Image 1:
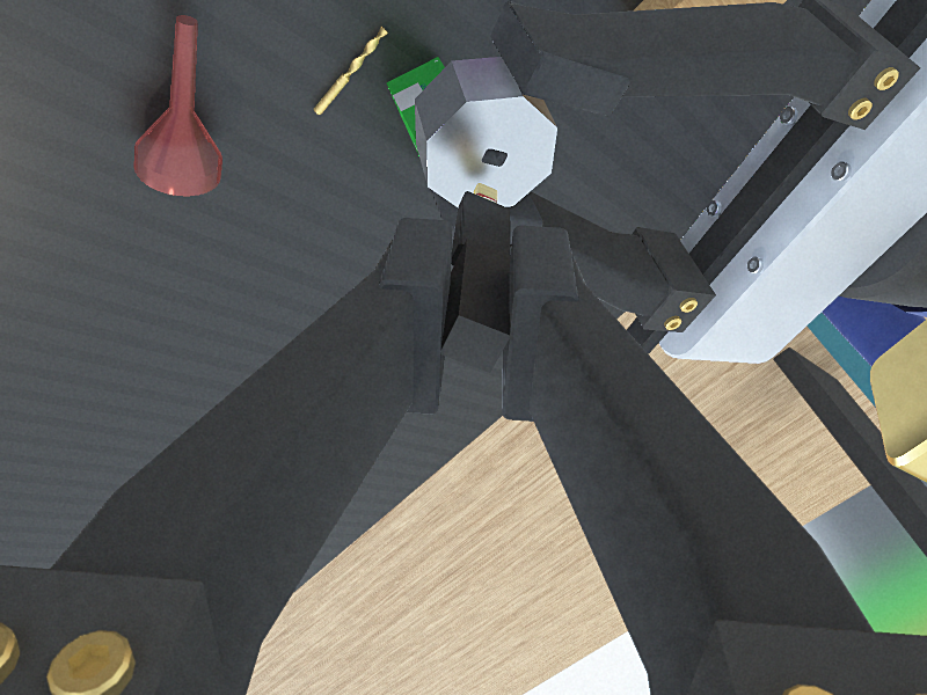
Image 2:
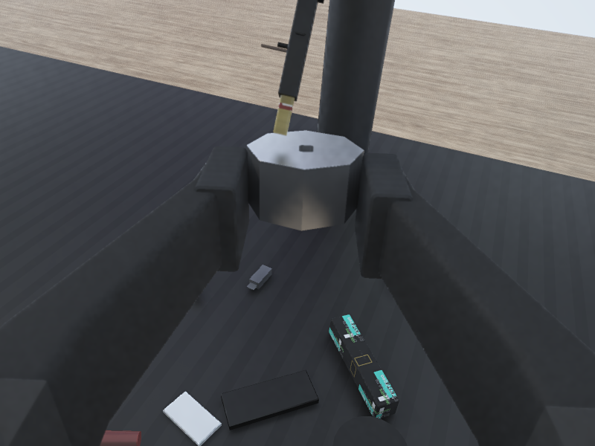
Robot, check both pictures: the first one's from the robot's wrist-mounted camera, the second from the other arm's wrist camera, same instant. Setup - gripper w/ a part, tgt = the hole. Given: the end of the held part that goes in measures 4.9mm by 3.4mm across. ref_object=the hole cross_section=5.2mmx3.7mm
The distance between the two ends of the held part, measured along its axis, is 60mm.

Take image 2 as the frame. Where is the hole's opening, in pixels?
(306, 148)
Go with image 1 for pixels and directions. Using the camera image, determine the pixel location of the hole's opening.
(494, 157)
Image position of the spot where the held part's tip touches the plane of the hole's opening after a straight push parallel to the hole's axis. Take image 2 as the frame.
(279, 147)
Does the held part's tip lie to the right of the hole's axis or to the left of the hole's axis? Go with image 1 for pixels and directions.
left
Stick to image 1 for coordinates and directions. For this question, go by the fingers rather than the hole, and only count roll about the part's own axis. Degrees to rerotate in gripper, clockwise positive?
-20°
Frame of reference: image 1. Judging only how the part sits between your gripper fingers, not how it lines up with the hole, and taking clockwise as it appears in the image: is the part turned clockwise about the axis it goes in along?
Yes
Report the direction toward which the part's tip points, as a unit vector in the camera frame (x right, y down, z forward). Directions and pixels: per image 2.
[-0.21, 0.97, 0.14]
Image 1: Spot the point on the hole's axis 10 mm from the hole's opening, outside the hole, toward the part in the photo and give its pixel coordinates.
(505, 186)
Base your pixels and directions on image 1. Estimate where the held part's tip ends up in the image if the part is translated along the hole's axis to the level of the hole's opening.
(481, 182)
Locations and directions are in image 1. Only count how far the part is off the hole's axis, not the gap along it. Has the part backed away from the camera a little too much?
Yes
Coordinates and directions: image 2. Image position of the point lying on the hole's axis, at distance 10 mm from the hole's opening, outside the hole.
(308, 109)
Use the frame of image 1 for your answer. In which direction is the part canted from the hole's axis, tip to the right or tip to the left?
right
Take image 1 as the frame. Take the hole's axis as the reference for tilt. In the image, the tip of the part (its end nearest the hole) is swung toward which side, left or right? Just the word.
right
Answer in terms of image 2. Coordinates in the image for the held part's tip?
(279, 134)
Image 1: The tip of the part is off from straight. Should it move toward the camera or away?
toward
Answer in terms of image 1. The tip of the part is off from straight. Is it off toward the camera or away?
away
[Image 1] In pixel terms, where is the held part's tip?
(485, 192)
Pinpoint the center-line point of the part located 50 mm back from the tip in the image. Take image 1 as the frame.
(477, 310)
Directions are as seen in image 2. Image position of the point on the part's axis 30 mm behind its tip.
(305, 11)
